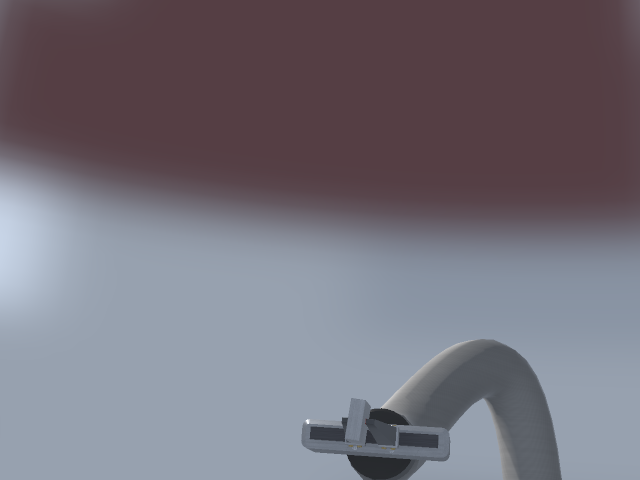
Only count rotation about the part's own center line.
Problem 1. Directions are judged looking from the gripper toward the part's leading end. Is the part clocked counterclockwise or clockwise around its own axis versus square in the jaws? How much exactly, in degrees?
counterclockwise, 6°

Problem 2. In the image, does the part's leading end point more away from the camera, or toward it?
toward

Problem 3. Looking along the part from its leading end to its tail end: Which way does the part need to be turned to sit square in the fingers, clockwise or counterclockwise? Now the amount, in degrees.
counterclockwise, 6°
